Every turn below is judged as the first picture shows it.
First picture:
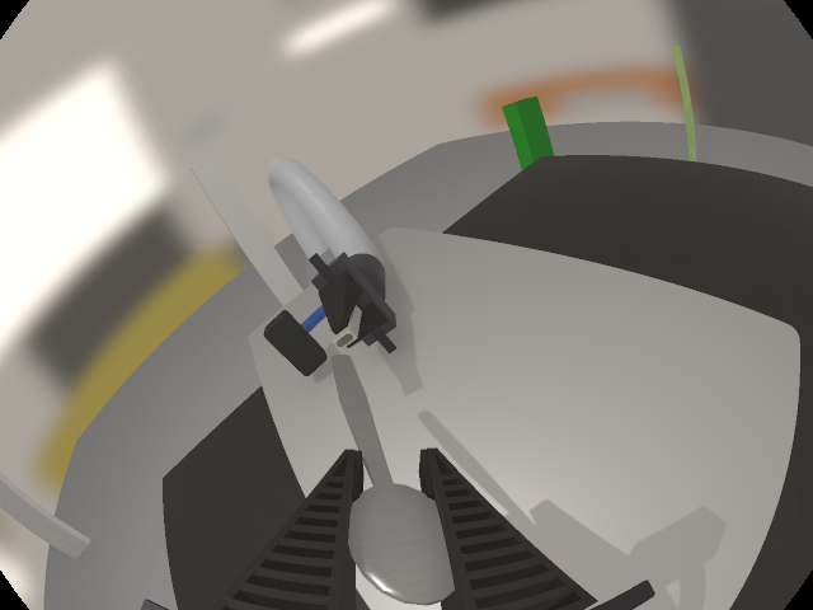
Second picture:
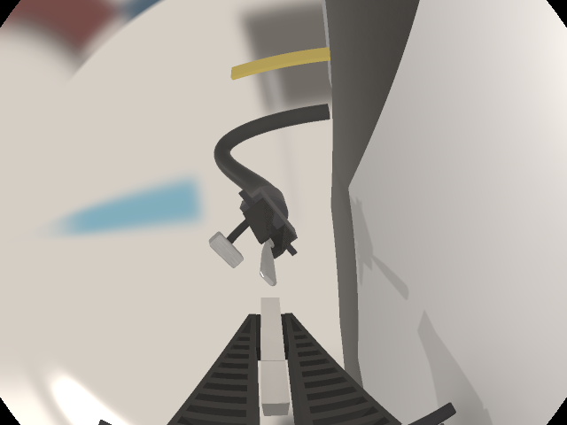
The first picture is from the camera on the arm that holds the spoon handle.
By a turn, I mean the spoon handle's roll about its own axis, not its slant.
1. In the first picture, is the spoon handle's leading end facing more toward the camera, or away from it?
Away

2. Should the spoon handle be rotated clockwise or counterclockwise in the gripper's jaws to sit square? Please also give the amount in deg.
Counterclockwise, 2°
